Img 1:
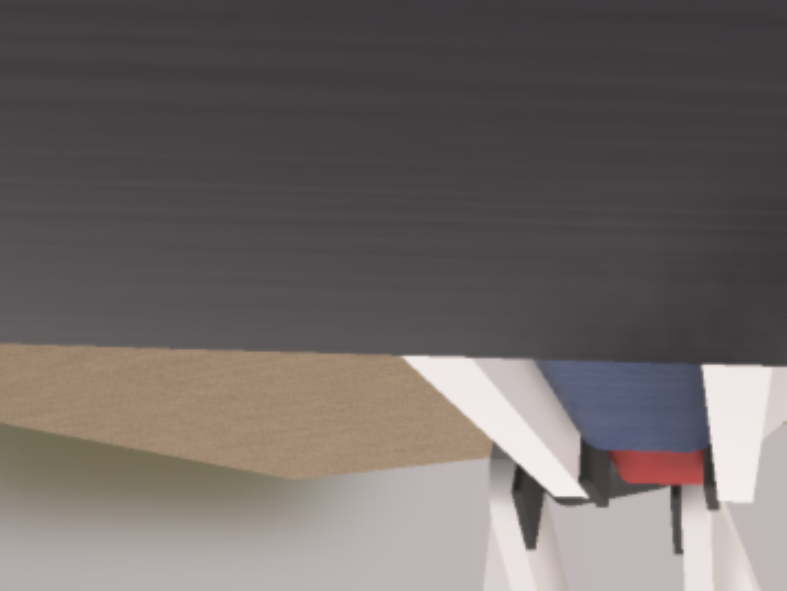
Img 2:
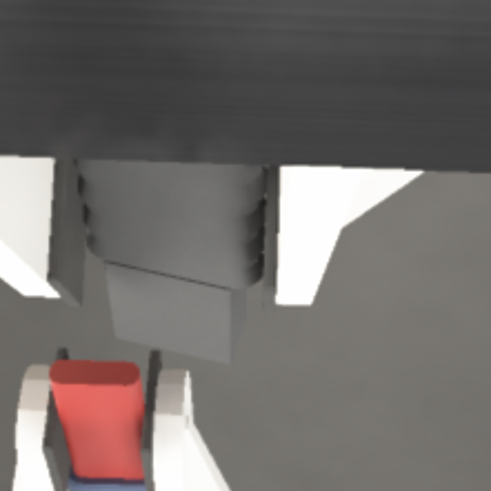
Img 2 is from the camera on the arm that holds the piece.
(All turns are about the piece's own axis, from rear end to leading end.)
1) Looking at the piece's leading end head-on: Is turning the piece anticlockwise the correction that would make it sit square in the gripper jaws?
No
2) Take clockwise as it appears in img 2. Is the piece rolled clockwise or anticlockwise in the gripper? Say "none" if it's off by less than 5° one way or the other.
Clockwise
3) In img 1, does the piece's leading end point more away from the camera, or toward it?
Toward
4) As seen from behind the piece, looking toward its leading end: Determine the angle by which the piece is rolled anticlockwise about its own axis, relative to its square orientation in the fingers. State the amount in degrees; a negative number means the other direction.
-13
